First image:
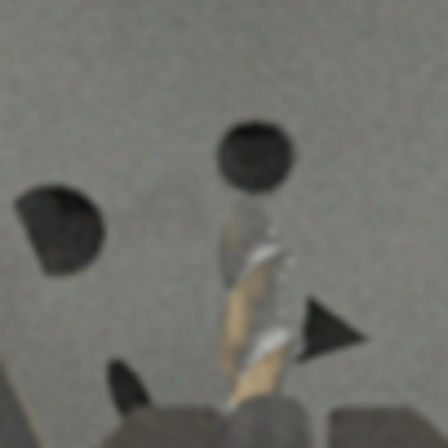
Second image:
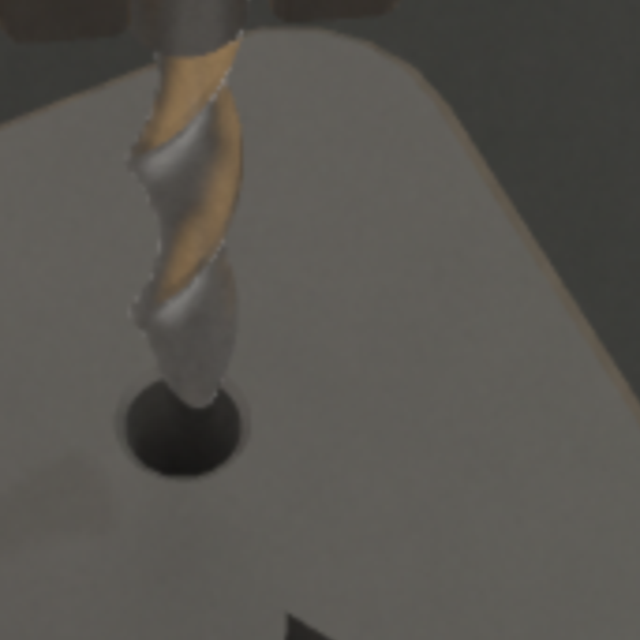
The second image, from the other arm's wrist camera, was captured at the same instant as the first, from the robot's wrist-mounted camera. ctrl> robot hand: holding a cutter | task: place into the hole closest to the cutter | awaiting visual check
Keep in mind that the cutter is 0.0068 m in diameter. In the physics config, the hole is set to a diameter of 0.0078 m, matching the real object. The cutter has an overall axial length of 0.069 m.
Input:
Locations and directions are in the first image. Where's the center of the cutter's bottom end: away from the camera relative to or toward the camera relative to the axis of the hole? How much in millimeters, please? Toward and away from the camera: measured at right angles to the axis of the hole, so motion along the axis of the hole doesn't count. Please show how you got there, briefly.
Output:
The first image: leading end at (255, 226), hole at (255, 160)
The second image: leading end at (182, 363), hole at (182, 421)
Let g be the gap along the axis, d the offset away from the first image's camera, and s the offset to the right in the first image
s ≈ -0.1 mm
In the first image it looks 6.1 mm out along the axis: 0.35 g + 0.94 d = 6.1
In the second image it looks 3.6 mm out along the axis: 0.49 g - 0.87 d + 0.06 s = 3.6
Solving: g = 11.4 mm, d = 2.3 mm
Answer: Away, 2.3 mm
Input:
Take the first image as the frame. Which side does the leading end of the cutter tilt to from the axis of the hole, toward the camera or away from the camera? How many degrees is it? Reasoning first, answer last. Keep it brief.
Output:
If it were straight, the cutter would be seen about 22° from end-on
It's seen about 23° from end-on
Its back end leans 23 - 22 = 1° away from the camera, so its leading end points toward the camera
Answer: Toward, 1°
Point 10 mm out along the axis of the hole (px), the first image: (255, 197)
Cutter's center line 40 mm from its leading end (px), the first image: (268, 443)
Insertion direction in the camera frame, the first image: [-0.01, -0.38, 0.92]
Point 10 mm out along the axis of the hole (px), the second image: (180, 344)
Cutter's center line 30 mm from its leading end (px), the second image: (184, 94)
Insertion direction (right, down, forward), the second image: [0.07, 0.55, 0.83]
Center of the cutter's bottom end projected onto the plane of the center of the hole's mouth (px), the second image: (185, 452)
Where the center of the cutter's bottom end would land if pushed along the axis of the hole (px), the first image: (255, 182)
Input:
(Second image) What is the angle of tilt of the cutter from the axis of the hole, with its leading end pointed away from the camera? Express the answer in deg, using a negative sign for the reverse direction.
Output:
1
